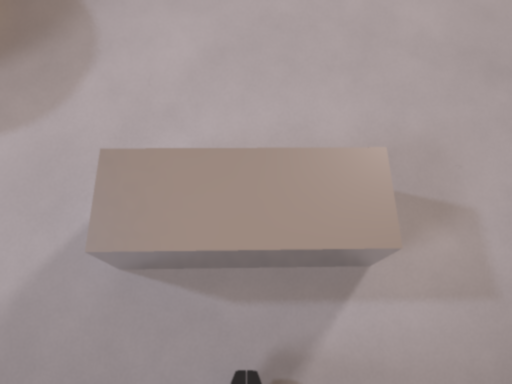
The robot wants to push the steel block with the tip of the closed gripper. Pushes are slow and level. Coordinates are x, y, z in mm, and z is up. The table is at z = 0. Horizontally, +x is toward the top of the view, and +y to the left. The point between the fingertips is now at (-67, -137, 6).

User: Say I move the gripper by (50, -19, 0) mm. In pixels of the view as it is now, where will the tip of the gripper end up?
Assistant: (300, 222)

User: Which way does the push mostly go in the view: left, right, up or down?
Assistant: up

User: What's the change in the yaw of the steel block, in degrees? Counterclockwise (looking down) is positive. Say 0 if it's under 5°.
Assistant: 21
